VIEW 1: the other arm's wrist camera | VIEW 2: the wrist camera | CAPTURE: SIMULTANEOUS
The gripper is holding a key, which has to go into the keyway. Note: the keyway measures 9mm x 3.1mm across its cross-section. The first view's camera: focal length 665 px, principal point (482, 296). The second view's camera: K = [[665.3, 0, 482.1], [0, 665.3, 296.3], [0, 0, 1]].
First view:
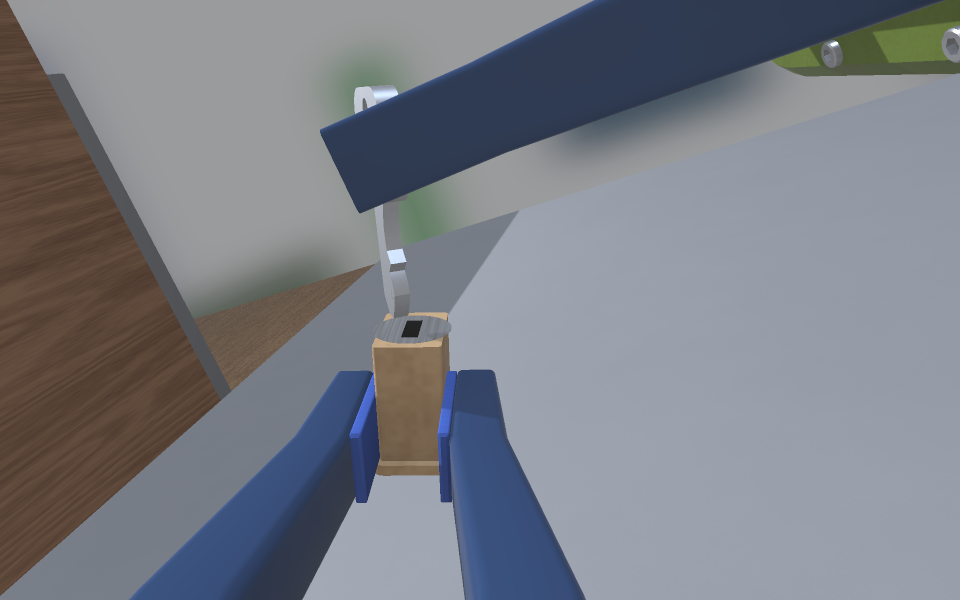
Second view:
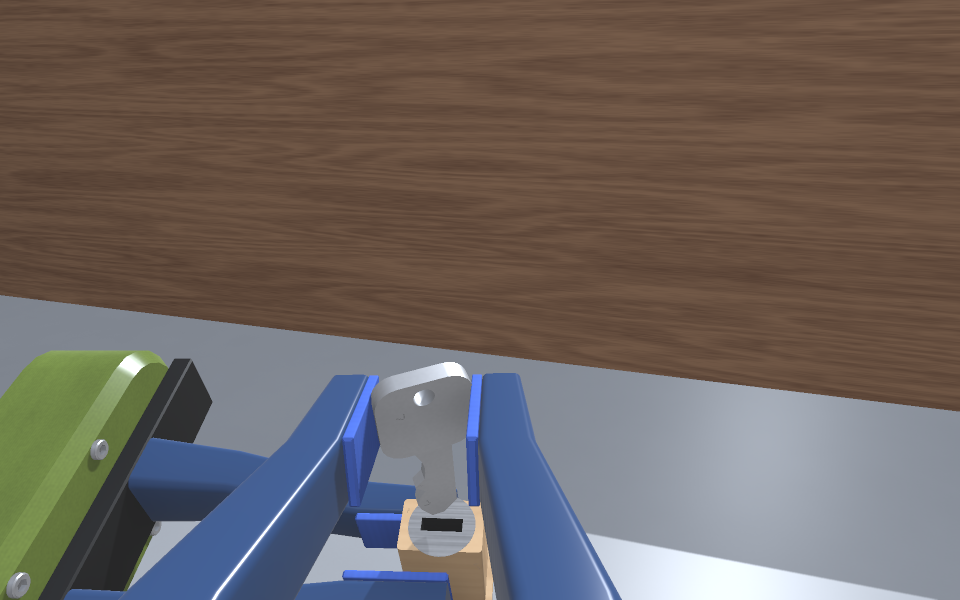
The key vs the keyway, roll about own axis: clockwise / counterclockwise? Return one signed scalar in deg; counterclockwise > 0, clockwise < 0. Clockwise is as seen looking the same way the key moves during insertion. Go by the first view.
22

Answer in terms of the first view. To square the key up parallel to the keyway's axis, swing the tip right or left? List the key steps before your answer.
Tip at (399, 314)
30 mm back along its center line: (380, 148)
If it were straight, that would be at (389, 147)
The difference has a component of 8.6 px left
At about 5.96 px/mm, that's 8.6 / 5.96 = 1.4 mm
Its tail end leans asin(1.4 / 30) = 3° that way, so its tip points right
Answer: Left

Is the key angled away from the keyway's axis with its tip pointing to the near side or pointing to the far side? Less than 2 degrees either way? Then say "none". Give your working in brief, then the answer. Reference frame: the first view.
If it were straight, the key would be seen about 71° from end-on
It's seen about 71° from end-on
Its tail end leans 71 - 71 = 0°
Answer: none

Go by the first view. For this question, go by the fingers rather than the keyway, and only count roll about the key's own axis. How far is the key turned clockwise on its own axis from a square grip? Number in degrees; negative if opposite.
-20

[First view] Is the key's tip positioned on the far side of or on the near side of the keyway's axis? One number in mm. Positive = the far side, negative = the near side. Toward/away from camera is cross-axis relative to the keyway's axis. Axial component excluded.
-0.8

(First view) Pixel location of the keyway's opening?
(412, 328)

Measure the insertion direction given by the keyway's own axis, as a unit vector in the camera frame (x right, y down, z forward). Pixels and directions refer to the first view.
[0.02, 0.95, 0.31]

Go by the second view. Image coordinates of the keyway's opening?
(441, 524)

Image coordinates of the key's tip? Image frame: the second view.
(436, 508)

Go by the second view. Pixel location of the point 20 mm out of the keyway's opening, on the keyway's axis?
(434, 470)

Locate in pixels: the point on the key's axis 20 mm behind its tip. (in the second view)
(428, 448)

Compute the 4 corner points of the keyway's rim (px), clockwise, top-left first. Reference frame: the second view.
(422, 517), (463, 519), (461, 532), (420, 530)

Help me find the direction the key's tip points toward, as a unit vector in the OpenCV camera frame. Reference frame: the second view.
[0.03, 0.79, 0.61]

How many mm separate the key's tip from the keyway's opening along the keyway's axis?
3.2 mm

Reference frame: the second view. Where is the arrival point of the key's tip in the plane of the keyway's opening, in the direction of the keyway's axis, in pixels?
(437, 516)

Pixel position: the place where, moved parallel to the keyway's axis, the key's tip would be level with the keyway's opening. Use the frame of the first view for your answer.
(400, 331)

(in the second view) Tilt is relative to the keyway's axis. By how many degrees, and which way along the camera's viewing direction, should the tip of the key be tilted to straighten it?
3° away from the camera

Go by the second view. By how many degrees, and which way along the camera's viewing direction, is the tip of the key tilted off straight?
3° toward the camera

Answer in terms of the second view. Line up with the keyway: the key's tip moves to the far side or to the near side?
Near side

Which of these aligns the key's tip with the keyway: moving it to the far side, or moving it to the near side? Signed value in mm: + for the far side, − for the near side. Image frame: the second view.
-2.3
